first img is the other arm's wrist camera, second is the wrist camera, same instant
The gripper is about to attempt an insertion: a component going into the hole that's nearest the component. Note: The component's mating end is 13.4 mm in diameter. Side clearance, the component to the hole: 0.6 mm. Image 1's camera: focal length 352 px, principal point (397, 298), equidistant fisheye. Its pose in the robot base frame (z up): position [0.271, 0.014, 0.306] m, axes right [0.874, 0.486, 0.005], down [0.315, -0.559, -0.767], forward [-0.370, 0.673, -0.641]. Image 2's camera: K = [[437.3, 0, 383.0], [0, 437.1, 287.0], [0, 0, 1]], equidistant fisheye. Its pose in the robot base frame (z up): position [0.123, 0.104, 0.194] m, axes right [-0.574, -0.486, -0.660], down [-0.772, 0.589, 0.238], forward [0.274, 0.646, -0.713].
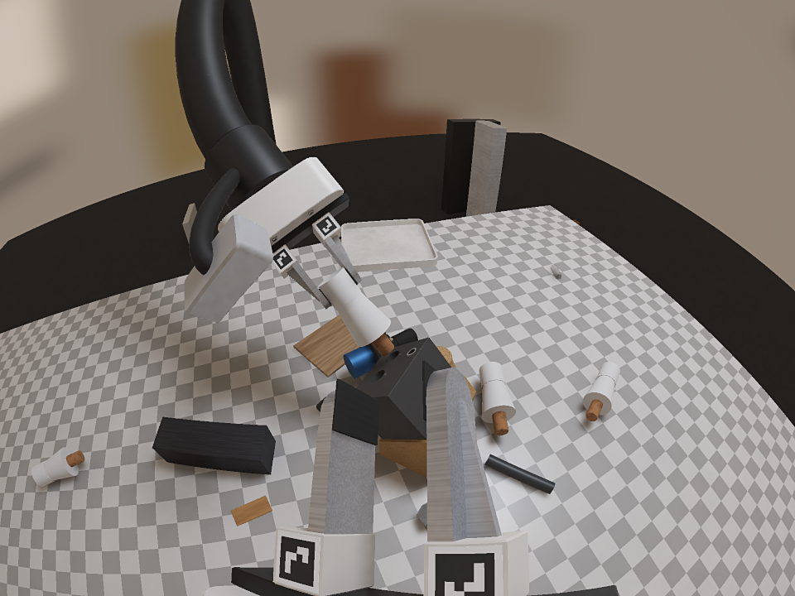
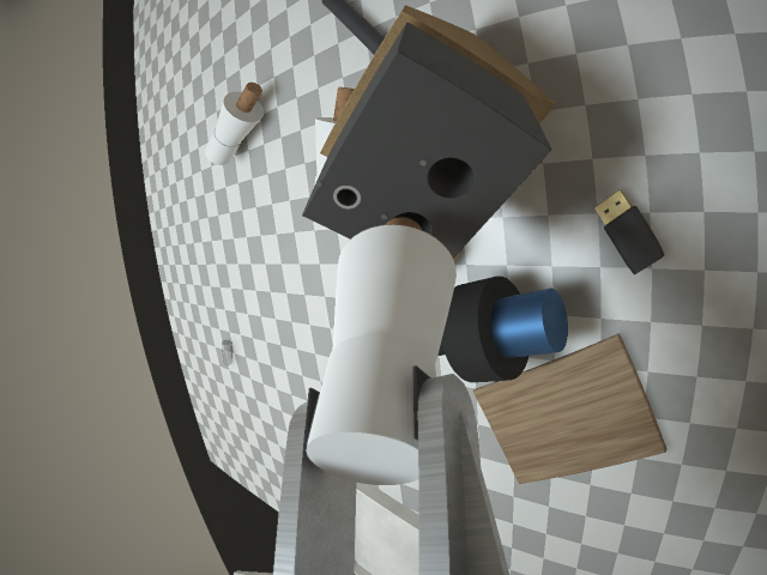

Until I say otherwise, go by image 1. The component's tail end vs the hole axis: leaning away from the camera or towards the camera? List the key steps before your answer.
If it were straight, the component would be seen about 71° from end-on
It's seen about 69° from end-on
Its tail end leans 71 - 69 = 2° towards the camera, so its tip points away from the camera
=> towards
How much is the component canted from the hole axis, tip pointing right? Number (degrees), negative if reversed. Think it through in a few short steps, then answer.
Tip at (388, 350)
50 mm back along its center line: (351, 304)
If it were straight, that would be at (350, 304)
The difference has a component of 0.4 px right
At about 1.26 px/mm, that's 0.4 / 1.26 = 0.3 mm
Its tail end leans asin(0.3 / 50) = 0° that way
=> 0
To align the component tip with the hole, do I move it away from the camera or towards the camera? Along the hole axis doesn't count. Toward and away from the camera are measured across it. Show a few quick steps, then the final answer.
Image 1: tip at (388, 350), hole at (392, 356)
Image 2: tip at (402, 234), hole at (410, 229)
Let g be the gap along the axis, d the offset away from image 1's camera, and s the offset to the right in image 1
s ≈ 0.3 mm
In image 1 it looks 5.9 mm out along the axis: 0.94 g + 0.34 d = 5.9
In image 2 it looks 1.6 mm out along the axis: 0.6 g + 0.72 d + 0.35 s = 1.6
Solving: g = 7.9 mm, d = -4.5 mm
=> away
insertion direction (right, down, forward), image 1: [0.59, 0.78, 0.22]
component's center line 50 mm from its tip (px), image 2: (383, 357)
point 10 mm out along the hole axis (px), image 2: (408, 248)
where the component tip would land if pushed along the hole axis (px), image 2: (404, 219)
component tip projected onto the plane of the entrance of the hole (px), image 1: (393, 357)
